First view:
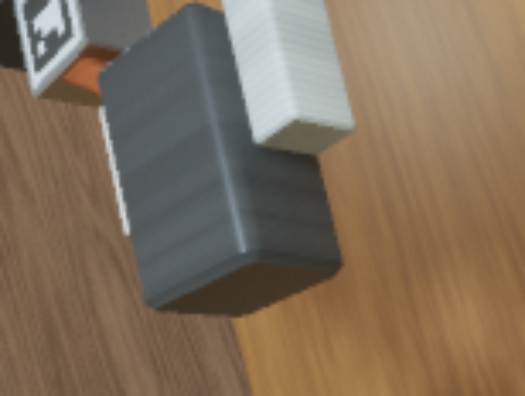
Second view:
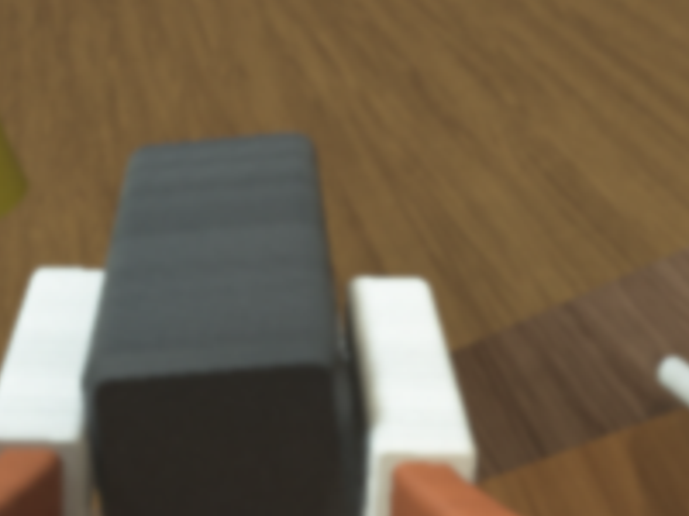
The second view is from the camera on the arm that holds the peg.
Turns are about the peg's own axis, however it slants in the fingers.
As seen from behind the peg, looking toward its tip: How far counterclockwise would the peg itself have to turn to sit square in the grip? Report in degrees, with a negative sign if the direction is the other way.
-7
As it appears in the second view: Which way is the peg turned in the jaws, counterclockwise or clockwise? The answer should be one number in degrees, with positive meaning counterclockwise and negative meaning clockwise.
7
